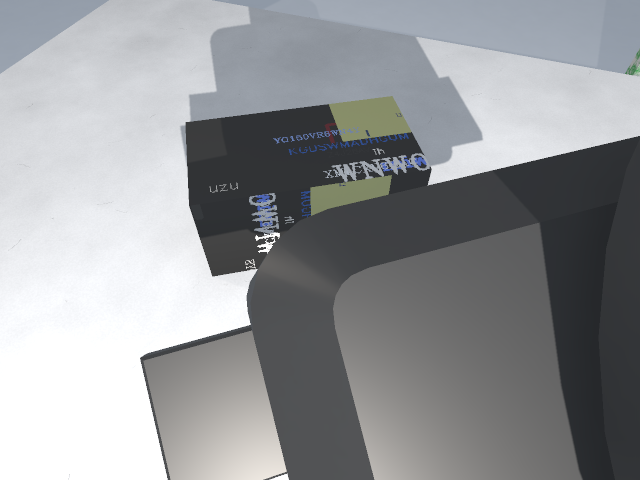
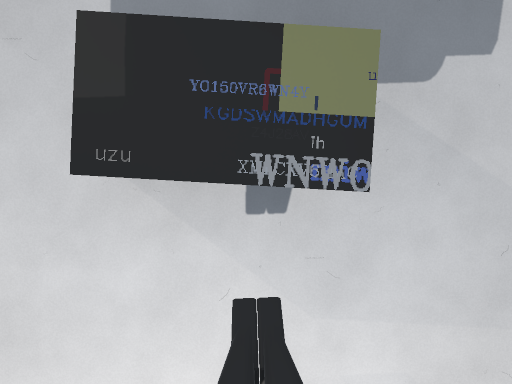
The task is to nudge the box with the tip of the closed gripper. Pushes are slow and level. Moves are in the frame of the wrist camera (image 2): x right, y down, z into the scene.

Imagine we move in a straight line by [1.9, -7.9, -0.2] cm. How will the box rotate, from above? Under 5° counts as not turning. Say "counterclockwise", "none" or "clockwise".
counterclockwise

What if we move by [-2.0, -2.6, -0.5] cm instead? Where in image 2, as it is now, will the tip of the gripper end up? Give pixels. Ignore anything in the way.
[200, 238]

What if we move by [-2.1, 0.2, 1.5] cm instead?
[204, 303]

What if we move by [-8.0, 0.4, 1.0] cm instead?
[51, 312]

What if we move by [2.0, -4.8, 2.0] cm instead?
[306, 177]
